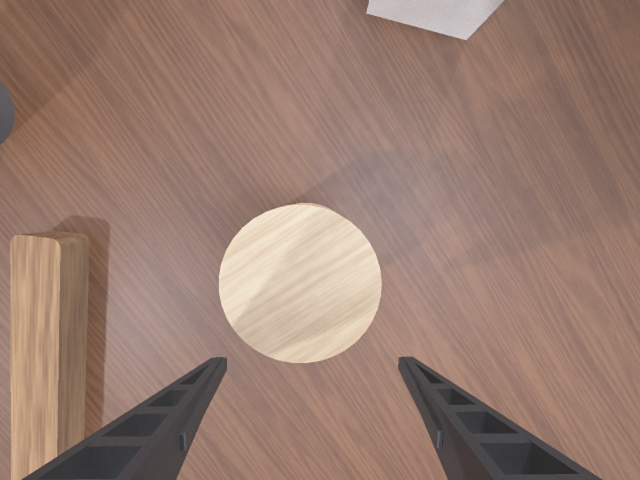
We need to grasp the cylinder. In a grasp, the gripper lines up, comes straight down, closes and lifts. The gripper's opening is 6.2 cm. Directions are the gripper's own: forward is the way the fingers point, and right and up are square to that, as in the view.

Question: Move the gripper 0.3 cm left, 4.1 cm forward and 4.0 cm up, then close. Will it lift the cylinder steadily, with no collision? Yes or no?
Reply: Yes

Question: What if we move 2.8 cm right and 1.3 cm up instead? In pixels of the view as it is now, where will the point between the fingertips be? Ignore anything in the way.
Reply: [391, 327]

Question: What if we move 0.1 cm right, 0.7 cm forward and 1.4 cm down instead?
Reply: [316, 385]

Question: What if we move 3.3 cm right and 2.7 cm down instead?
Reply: [399, 431]
